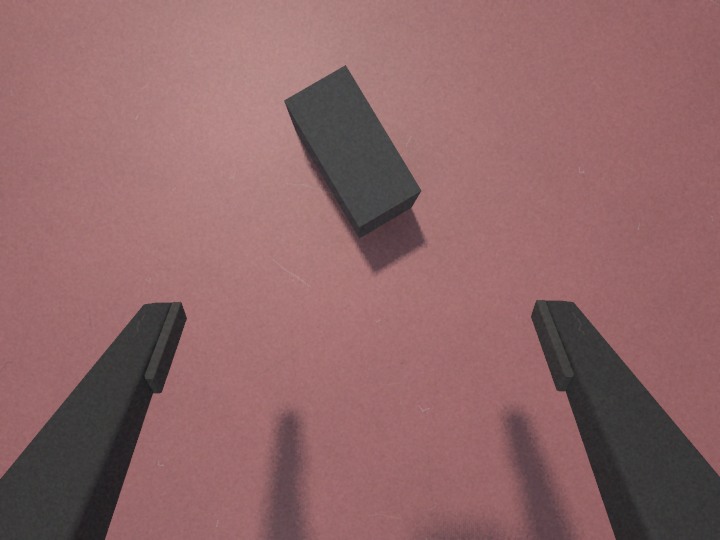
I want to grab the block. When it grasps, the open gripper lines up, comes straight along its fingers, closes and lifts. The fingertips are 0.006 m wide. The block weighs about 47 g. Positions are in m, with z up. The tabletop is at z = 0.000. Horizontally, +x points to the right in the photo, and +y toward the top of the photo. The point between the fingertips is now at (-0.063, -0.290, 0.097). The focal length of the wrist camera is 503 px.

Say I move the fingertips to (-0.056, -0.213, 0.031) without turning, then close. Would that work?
Yes.

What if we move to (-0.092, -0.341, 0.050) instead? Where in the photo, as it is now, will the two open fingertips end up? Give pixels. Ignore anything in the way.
(142, 461) and (397, 459)

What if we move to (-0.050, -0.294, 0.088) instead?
(248, 324) and (572, 322)

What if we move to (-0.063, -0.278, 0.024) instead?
(250, 272) and (467, 271)

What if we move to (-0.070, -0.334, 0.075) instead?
(183, 466) and (483, 464)

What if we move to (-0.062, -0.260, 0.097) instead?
(193, 184) and (537, 183)

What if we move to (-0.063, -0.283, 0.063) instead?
(223, 284) and (494, 283)
